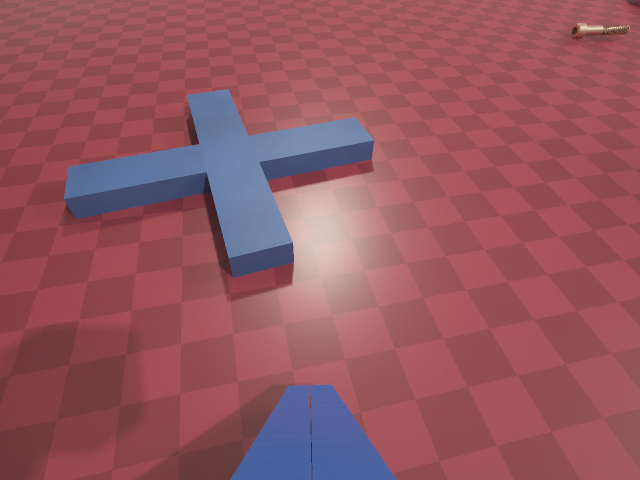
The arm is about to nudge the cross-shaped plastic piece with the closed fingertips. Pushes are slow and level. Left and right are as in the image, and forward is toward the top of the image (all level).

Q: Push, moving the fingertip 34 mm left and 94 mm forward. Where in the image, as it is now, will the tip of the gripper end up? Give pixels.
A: (242, 201)

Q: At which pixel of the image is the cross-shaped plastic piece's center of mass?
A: (230, 162)

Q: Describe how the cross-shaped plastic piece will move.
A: It slides along with almost no turn.

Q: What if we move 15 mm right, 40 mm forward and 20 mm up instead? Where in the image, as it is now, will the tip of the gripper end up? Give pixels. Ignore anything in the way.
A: (355, 260)
